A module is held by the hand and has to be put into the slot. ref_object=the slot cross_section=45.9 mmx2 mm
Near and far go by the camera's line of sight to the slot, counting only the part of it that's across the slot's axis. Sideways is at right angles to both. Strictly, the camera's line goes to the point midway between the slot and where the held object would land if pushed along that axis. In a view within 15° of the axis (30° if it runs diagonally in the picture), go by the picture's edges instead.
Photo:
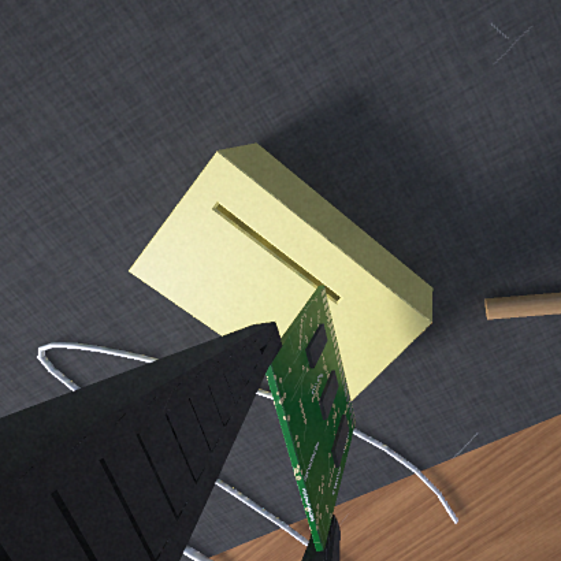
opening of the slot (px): [279, 255]
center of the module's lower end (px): [338, 355]
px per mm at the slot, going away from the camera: 2.9
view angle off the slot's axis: 31 degrees
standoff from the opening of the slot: 11 mm
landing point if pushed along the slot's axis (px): [346, 333]

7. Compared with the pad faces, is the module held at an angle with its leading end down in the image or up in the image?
down

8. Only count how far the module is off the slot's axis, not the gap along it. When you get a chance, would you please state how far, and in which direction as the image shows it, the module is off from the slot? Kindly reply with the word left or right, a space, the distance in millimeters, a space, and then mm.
right 31 mm

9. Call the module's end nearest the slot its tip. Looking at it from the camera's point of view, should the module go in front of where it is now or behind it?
front

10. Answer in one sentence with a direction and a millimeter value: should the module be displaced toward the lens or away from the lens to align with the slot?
It should be displaced 13 mm toward the lens.

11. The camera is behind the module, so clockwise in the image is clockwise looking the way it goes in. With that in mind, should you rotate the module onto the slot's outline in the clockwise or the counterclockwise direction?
Rotate it in the counterclockwise direction.

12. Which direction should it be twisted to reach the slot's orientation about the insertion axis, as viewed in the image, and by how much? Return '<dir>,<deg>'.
counterclockwise,39

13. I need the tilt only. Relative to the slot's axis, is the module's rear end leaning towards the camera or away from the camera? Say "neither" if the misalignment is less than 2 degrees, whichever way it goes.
towards

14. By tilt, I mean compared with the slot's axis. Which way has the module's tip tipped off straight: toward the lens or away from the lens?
Away from the lens, by 4°.
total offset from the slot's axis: 33 mm
